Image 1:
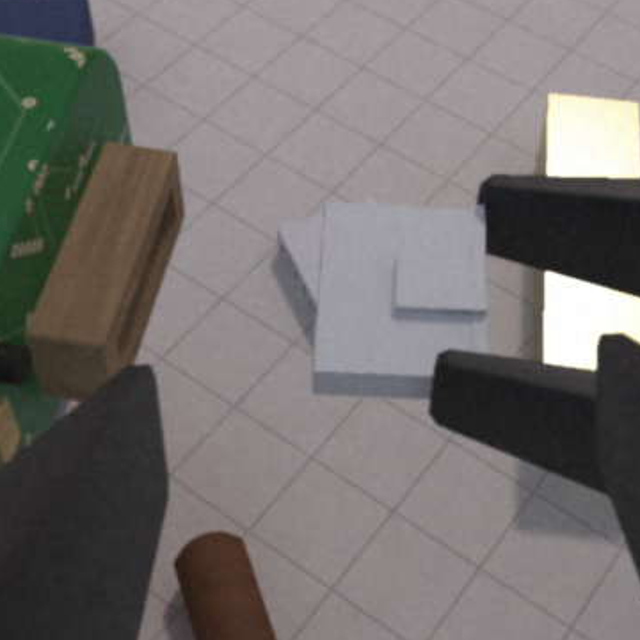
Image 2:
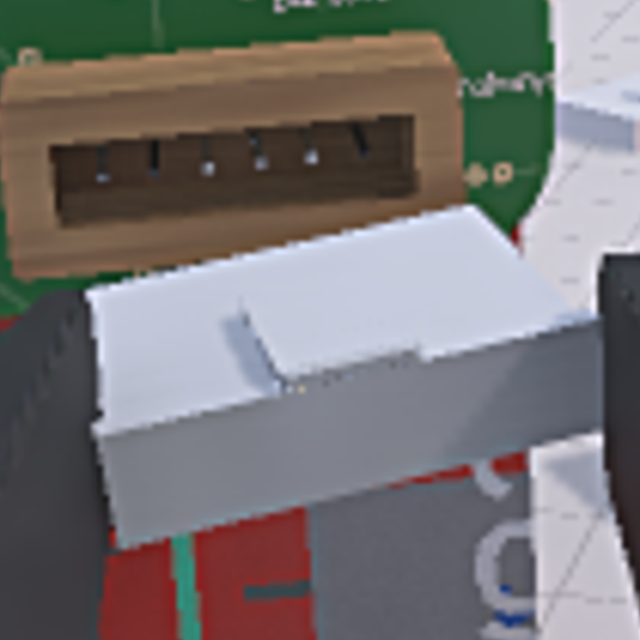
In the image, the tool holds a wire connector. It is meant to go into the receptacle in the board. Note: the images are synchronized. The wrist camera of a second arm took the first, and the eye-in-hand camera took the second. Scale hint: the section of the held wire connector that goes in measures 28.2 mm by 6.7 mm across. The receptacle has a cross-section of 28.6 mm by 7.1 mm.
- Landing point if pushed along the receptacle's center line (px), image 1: x=152, y=271
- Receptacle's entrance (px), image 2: x=235, y=171
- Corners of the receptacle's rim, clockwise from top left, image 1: x=172, y=185, x=176, y=217, x=122, y=371, x=115, y=341
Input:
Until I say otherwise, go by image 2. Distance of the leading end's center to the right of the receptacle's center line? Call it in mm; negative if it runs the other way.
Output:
2
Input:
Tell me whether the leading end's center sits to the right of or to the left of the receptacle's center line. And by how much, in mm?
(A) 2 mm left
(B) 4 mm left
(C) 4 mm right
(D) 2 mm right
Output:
D
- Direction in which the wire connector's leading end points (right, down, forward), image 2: [-0.24, -0.27, 0.93]
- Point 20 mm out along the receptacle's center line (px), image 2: x=251, y=257
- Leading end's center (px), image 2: x=281, y=292
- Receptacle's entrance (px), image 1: x=148, y=275
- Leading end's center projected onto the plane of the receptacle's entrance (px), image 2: x=258, y=183
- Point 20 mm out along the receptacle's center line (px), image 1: x=286, y=295
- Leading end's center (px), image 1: x=318, y=295
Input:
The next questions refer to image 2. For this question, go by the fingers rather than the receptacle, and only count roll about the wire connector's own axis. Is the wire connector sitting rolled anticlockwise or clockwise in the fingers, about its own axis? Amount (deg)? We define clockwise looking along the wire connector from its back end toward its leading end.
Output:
Anticlockwise, 5 deg
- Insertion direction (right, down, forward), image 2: [-0.12, -0.28, 0.95]
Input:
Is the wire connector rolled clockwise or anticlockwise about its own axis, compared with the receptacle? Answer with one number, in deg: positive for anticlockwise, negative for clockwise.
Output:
5
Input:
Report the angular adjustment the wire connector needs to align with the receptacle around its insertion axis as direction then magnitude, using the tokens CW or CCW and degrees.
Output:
CW 5
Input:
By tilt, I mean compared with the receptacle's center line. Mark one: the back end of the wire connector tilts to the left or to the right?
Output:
right
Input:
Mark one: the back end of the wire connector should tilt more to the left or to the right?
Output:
left
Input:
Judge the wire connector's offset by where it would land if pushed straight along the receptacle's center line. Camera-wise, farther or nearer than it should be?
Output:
Farther
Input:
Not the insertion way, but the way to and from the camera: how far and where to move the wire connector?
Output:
1 mm closer to the camera
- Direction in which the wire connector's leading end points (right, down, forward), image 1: [-1.00, -0.05, -0.02]
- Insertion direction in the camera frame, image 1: [-0.99, -0.14, 0.06]
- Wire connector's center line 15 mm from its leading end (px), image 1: x=423, y=300
